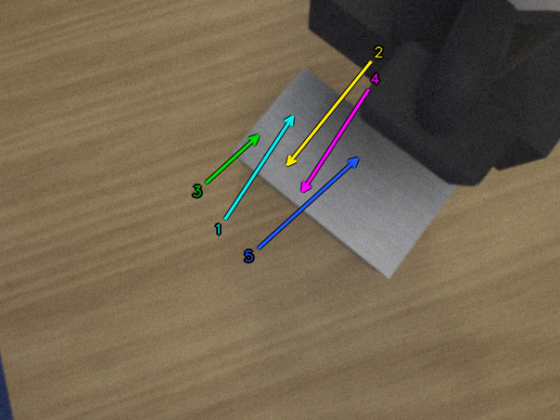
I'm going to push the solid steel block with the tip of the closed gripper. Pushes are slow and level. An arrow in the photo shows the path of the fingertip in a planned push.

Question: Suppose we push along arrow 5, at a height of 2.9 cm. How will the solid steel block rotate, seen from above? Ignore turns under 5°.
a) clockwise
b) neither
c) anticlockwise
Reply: b
